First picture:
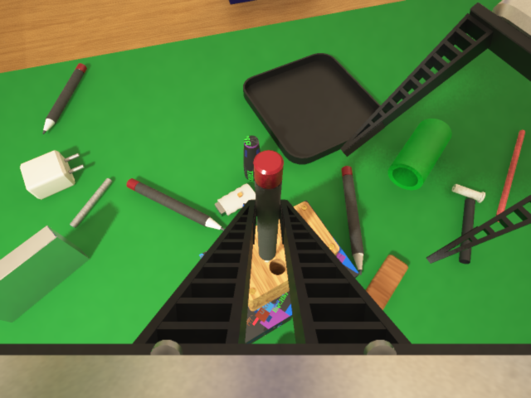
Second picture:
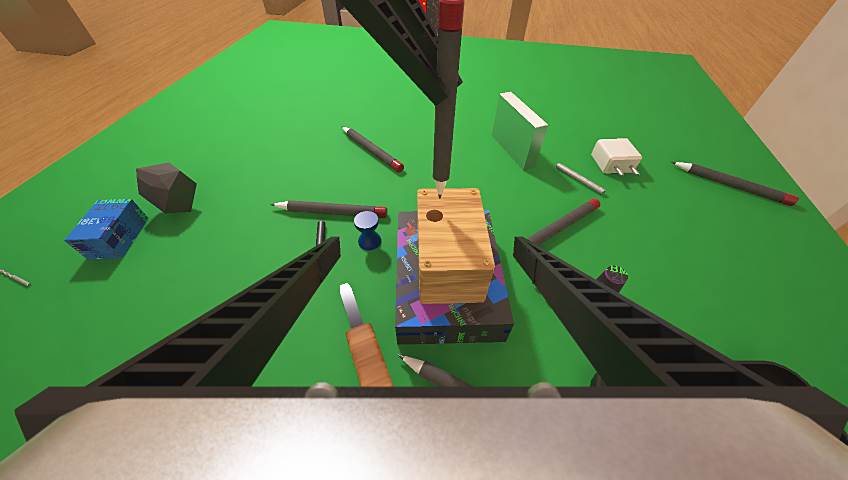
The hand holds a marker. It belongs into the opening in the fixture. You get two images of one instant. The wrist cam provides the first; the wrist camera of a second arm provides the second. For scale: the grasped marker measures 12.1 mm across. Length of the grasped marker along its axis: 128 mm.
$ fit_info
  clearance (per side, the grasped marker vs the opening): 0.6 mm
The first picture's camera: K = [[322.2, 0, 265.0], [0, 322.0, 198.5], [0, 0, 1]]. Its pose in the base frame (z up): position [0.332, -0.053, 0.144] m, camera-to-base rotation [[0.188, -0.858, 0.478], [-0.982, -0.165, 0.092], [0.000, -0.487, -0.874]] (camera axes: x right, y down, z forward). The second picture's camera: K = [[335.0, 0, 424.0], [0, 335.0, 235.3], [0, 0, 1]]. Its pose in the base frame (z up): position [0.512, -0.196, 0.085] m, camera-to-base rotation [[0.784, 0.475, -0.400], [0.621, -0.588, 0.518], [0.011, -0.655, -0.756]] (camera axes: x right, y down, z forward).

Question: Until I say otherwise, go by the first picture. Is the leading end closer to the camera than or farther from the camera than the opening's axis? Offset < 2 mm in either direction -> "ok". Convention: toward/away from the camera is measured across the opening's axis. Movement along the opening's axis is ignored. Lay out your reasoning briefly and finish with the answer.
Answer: The first picture: leading end at (267, 262), opening at (277, 266)
The second picture: leading end at (439, 198), opening at (434, 215)
Let g be the gap along the axis, d the offset away from the first picture's camera, and s the offset to the right in the first picture
s ≈ -8.0 mm
In the first picture it looks 2.4 mm out along the axis: 0.3 g + 0.95 d + 0.05 s = 2.4
In the second picture it looks 13.3 mm out along the axis: 0.7 g - 0.34 d - 0.63 s = 13.3
Solving: g = 11.5 mm, d = -0.7 mm
So: ok
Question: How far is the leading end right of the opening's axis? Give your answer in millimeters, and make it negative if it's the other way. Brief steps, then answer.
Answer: Leading end at (267, 262), opening at (277, 266)
Gap along the axis ≈ 11.5 mm
Pushed straight in, it lands at (267, 266)
Its miss has a component of 10.4 px left
Scale that way ≈ 1.29 px/mm
Offset = 10.4 / 1.29 = 8.1 mm
So: -8.1
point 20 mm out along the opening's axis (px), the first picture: (278, 258)
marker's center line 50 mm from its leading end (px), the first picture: (267, 236)
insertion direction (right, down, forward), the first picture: [0.00, 0.49, 0.87]
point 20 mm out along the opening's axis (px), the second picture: (435, 196)
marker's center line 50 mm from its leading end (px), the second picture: (443, 141)
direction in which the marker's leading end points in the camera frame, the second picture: [-0.01, 0.65, 0.76]
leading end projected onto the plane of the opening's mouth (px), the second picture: (439, 209)
